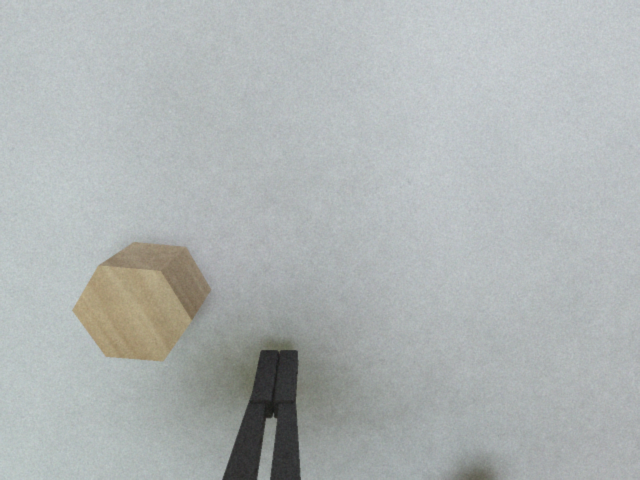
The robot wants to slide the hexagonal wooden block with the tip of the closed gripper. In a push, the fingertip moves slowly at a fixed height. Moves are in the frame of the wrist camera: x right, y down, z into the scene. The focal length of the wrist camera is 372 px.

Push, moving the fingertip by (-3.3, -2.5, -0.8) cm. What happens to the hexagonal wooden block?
It slides, and turns counterclockwise by about 15° (seen from above).
